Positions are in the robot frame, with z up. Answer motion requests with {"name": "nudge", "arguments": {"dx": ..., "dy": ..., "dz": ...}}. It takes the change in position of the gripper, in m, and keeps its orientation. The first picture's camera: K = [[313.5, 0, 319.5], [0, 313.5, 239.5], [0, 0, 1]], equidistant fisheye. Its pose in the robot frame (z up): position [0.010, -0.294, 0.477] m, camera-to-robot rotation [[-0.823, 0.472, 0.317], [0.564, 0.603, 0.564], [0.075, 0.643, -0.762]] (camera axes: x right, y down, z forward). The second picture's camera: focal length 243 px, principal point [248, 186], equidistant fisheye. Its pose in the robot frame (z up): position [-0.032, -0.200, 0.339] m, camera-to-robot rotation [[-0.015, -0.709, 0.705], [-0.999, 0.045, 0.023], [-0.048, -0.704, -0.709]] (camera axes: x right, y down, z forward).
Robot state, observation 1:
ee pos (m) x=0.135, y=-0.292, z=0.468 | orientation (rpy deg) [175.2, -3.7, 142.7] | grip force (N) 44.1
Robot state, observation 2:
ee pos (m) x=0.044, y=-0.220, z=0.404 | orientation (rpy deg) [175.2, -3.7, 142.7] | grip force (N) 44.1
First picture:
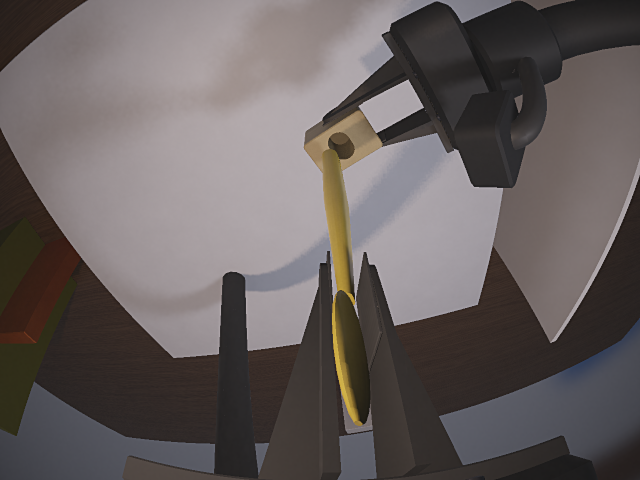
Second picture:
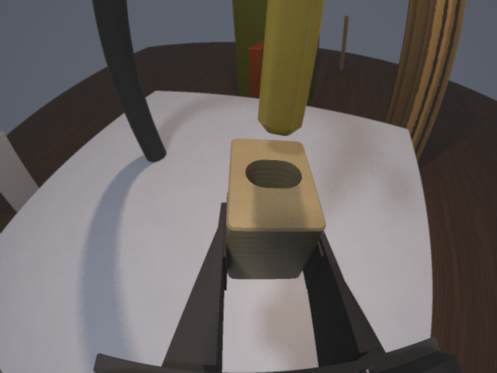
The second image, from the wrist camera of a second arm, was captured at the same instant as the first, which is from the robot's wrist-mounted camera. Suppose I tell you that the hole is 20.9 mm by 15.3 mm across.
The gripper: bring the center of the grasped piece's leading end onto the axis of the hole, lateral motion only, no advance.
{"name": "nudge", "arguments": {"dx": -0.009, "dy": 0.001, "dz": 0.000}}
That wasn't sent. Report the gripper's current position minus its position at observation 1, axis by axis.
x=-0.091, y=0.072, z=-0.064
